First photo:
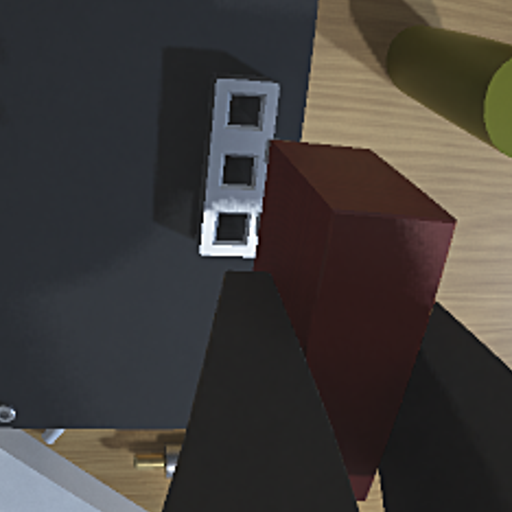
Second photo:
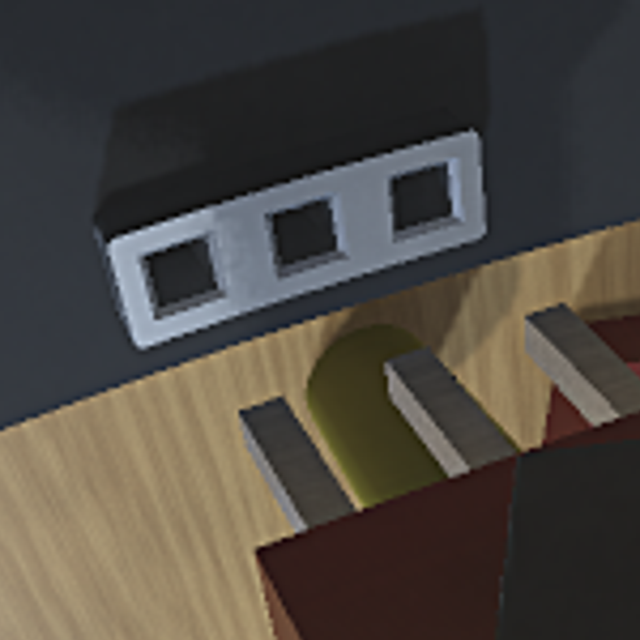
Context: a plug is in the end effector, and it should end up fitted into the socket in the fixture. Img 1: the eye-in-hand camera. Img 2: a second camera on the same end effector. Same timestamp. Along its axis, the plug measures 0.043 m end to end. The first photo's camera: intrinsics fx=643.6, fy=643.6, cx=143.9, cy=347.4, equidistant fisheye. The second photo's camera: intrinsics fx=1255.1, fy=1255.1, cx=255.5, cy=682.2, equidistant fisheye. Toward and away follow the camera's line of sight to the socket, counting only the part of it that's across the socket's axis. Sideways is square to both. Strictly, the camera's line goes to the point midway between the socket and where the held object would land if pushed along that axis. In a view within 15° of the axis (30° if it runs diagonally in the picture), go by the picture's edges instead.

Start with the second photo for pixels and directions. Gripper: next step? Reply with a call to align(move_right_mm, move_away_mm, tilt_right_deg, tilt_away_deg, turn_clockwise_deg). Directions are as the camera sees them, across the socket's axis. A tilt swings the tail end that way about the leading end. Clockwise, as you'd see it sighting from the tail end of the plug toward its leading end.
align(0.7, 0.4, 0, 0, 0)
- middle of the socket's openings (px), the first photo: [238, 171]
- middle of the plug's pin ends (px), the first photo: [266, 222]
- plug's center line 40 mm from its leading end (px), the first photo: [348, 367]
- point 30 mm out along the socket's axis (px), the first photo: [276, 233]
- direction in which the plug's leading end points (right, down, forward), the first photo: [-0.06, -0.55, 0.83]
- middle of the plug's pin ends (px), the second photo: [408, 371]
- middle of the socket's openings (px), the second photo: [307, 235]
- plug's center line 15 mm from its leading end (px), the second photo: [498, 485]
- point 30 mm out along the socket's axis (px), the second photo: [453, 412]
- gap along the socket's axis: 23.8 mm
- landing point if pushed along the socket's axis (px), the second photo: [299, 238]
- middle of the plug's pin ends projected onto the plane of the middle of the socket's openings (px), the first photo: [238, 175]
